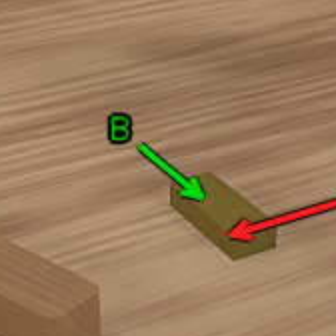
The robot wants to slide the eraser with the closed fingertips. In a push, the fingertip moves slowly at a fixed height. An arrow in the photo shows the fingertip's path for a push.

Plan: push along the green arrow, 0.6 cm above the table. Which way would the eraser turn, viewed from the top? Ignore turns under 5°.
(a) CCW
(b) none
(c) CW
b
